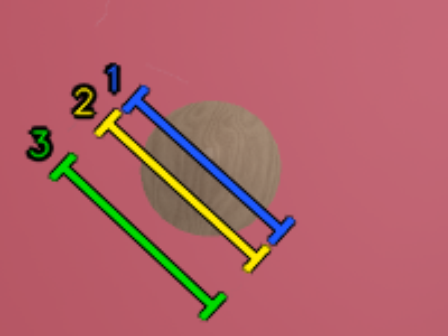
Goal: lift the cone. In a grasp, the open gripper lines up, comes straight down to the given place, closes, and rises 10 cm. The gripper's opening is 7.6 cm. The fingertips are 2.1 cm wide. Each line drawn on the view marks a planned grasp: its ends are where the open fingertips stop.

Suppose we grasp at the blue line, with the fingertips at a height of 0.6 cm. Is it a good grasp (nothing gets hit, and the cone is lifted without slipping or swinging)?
No
